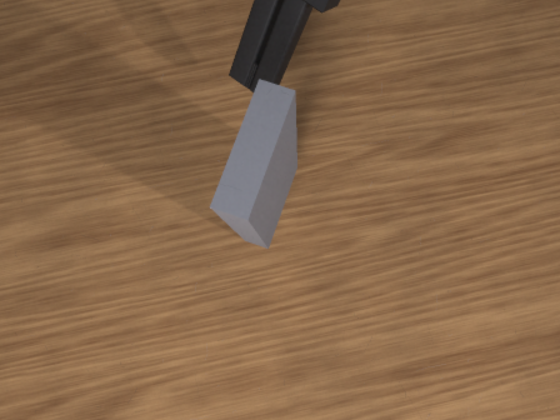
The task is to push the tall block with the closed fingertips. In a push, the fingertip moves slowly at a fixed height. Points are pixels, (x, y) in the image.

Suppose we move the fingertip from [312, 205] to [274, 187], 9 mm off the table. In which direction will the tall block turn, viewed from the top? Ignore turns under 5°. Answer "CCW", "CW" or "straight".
CCW
